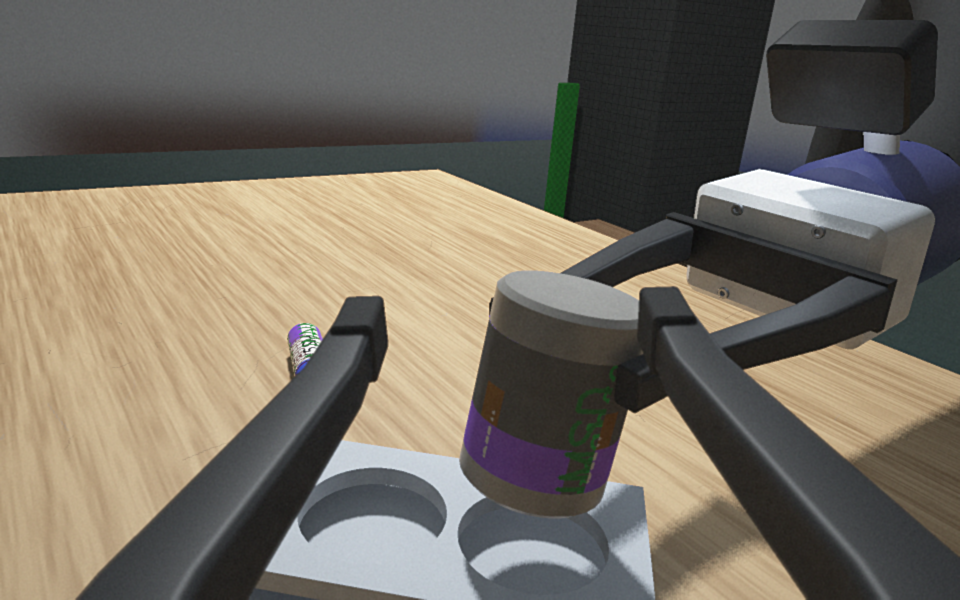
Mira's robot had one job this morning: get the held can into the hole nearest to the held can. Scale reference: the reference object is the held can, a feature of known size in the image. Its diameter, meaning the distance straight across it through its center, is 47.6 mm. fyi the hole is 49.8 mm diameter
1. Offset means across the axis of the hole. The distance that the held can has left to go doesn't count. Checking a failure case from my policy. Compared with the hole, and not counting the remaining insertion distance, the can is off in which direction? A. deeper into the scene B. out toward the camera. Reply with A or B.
A
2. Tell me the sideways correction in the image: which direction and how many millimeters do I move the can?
Right, 3 mm
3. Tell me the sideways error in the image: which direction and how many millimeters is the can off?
Left, 3 mm
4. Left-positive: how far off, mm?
3 mm
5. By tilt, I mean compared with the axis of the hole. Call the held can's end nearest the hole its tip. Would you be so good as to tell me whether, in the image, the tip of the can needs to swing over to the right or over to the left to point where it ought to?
It needs to swing 6° over to the right.
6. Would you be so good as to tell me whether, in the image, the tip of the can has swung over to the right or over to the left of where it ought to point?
It has swung 6° over to the left.
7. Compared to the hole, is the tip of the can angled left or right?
Left.
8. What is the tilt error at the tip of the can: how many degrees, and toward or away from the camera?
6° toward the camera
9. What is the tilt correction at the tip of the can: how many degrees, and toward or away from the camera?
6° away from the camera
